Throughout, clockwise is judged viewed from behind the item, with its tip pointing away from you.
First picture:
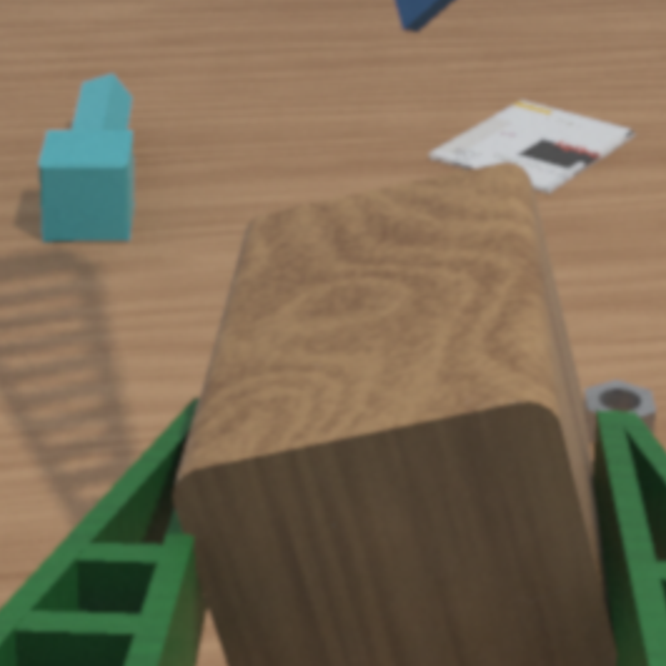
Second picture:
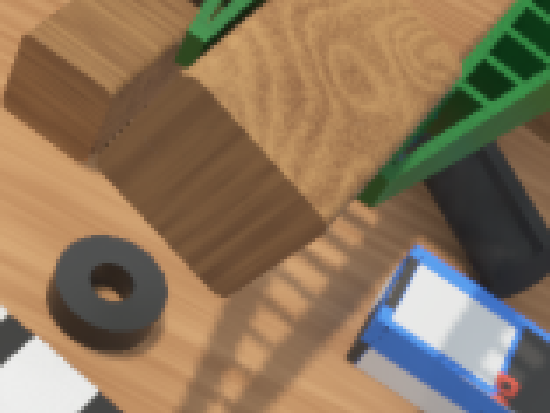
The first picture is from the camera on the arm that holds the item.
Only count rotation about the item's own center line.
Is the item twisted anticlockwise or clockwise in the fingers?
Anticlockwise
